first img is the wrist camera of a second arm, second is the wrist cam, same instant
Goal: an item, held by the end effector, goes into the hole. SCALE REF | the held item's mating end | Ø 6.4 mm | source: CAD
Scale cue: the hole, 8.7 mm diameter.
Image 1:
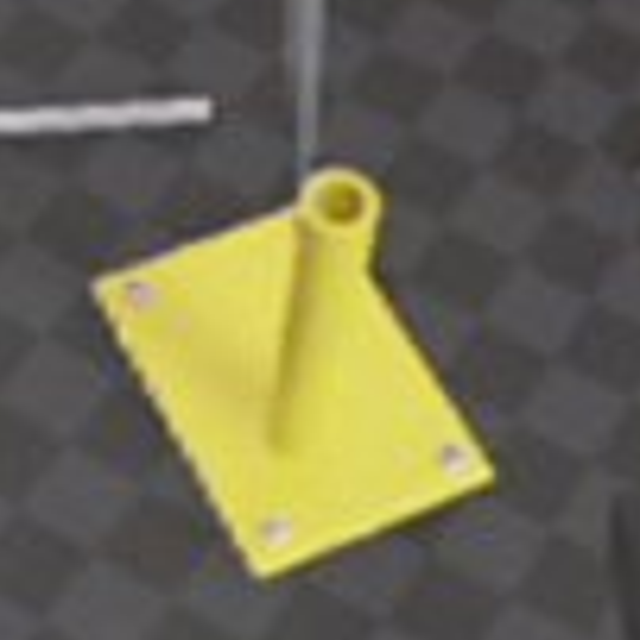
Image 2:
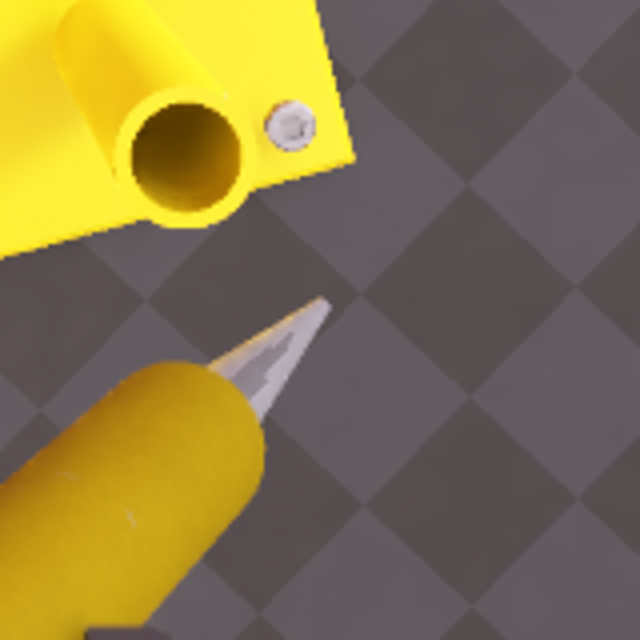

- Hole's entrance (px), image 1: (339, 202)
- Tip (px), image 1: (303, 200)
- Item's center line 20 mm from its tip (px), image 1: (303, 78)
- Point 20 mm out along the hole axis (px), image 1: (355, 119)
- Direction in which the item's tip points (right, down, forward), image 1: [0.03, 0.88, 0.47]
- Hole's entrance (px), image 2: (186, 157)
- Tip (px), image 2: (321, 307)
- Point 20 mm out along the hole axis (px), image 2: (218, 203)
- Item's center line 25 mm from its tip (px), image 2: (238, 389)
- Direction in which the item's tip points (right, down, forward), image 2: [0.34, -0.10, 0.93]
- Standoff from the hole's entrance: 13.7 mm
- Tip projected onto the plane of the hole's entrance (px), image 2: (293, 269)
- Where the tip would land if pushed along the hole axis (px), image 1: (294, 255)

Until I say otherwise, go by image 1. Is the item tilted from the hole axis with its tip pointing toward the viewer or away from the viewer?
Toward

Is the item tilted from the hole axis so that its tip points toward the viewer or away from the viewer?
Toward

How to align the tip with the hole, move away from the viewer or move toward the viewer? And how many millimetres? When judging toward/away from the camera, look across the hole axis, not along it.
11.0 mm away

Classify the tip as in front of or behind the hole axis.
In front

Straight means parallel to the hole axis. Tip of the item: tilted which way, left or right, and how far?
8° to the right

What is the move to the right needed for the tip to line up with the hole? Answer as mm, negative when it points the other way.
5.1

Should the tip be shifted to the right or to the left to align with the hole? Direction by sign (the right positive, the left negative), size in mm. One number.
5.1
